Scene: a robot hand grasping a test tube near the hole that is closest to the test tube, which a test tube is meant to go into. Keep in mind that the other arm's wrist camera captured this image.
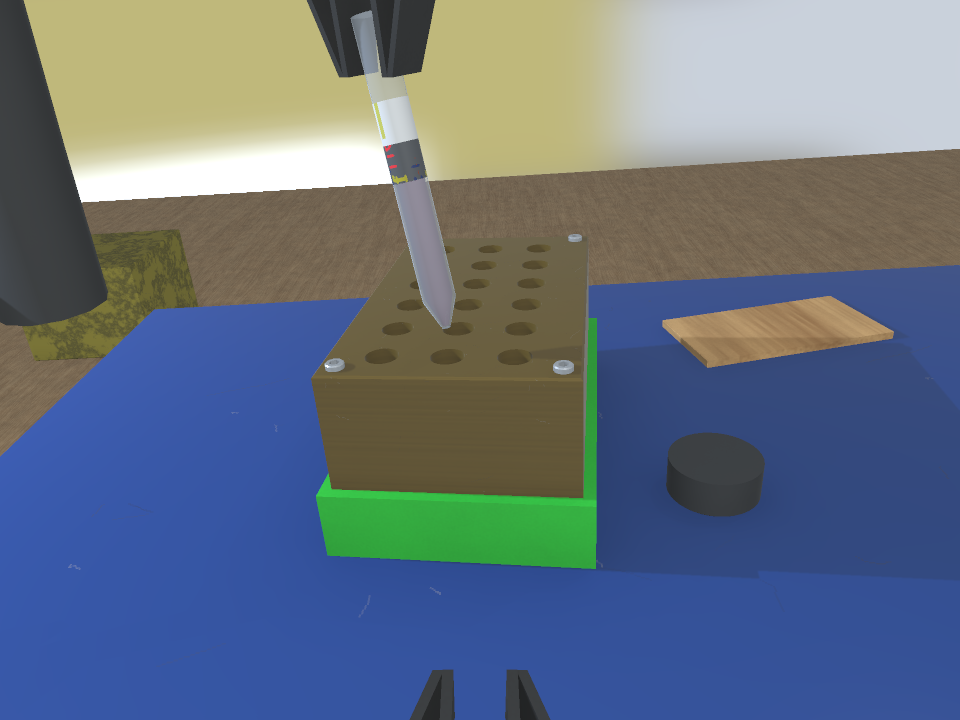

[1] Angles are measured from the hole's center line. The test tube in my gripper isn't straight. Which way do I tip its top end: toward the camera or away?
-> Toward the camera.
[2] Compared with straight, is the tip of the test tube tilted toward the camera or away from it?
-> The tip is tilted 9° toward the camera.
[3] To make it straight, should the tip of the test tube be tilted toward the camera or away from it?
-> The tip should be tilted 9° away from the camera.
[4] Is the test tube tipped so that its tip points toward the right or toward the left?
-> Its tip points toward the right.
